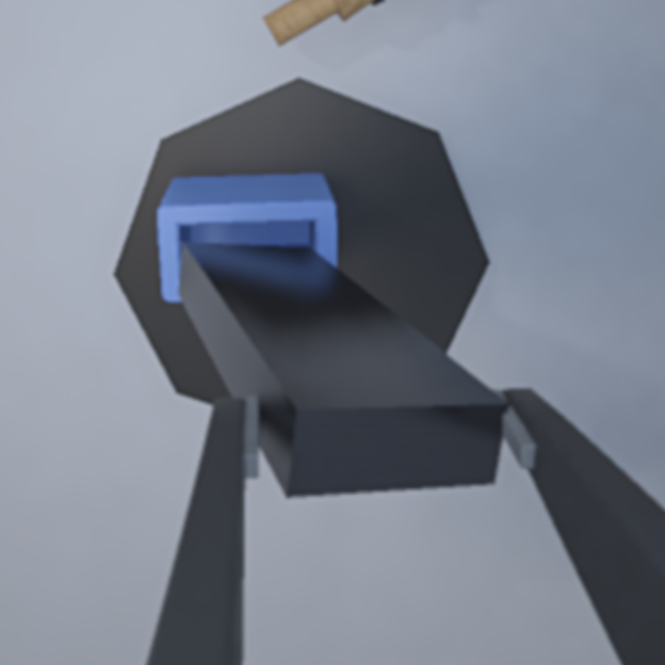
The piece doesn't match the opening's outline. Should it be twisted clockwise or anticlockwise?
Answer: anticlockwise

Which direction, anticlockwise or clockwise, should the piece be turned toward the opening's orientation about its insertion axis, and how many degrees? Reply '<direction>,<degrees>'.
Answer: anticlockwise,8

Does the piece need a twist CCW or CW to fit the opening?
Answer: It needs an 8° twist CCW.

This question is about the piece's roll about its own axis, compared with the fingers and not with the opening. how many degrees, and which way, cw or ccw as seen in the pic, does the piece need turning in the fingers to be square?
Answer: 8° ccw

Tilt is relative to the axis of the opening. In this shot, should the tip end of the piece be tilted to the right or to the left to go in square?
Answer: It should be tilted to the right.

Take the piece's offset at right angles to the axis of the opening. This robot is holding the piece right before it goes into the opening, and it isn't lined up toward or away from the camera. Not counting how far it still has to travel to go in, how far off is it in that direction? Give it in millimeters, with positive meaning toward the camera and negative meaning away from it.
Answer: -2.4 mm

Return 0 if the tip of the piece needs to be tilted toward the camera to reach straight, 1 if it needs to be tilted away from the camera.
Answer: 0

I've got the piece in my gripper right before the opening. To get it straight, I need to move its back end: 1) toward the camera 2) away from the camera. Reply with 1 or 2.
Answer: 2

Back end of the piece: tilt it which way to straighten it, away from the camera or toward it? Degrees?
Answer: Away from the camera, 3°
